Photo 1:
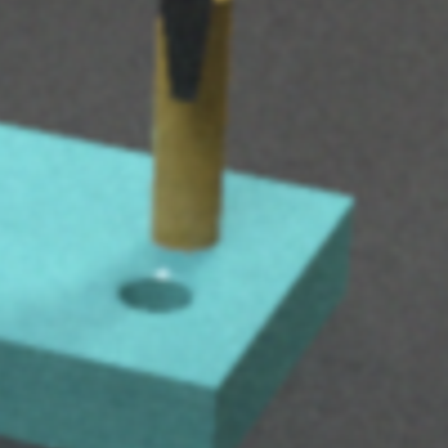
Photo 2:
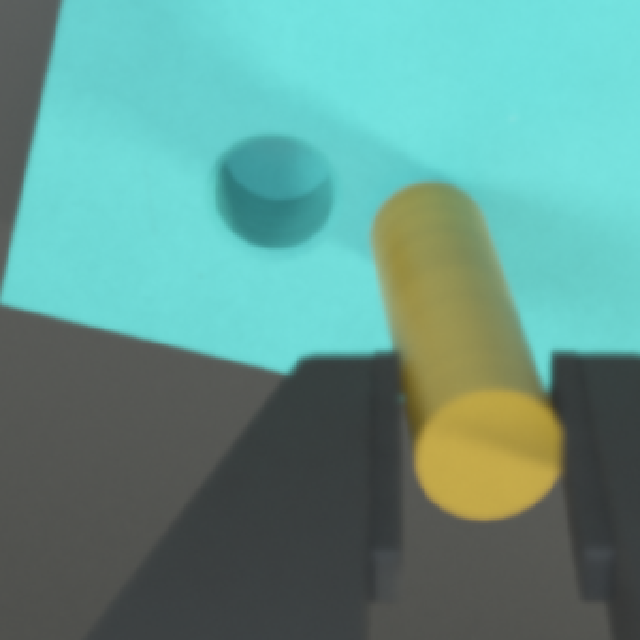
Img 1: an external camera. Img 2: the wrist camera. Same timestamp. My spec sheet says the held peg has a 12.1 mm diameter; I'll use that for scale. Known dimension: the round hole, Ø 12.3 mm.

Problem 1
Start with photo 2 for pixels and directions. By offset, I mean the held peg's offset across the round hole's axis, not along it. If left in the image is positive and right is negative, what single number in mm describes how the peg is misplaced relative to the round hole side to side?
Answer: -15.8 mm
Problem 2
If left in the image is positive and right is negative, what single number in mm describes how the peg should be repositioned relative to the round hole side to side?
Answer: +15.8 mm
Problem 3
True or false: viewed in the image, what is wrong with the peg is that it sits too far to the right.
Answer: True
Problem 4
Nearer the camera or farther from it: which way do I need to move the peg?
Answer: Nearer the camera.
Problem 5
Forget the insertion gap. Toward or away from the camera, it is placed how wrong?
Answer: Too far away from the camera
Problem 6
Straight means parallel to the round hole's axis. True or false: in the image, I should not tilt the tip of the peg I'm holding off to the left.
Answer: True
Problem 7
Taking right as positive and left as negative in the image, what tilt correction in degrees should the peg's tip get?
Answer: 4°
